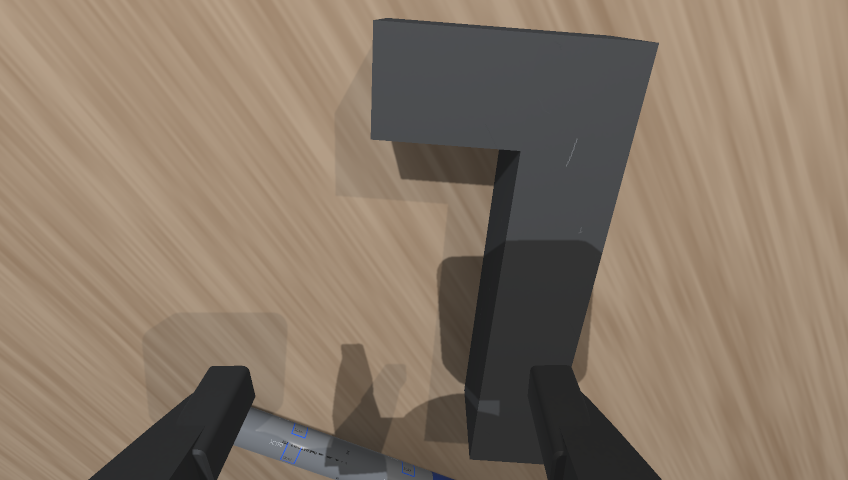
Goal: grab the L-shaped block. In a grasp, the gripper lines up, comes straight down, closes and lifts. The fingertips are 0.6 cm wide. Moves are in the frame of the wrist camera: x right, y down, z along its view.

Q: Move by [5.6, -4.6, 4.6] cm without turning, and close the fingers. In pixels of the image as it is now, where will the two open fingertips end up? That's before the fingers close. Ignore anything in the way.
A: [491, 184] and [679, 182]

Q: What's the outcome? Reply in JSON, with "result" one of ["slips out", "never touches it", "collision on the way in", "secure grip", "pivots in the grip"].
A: {"result": "secure grip"}
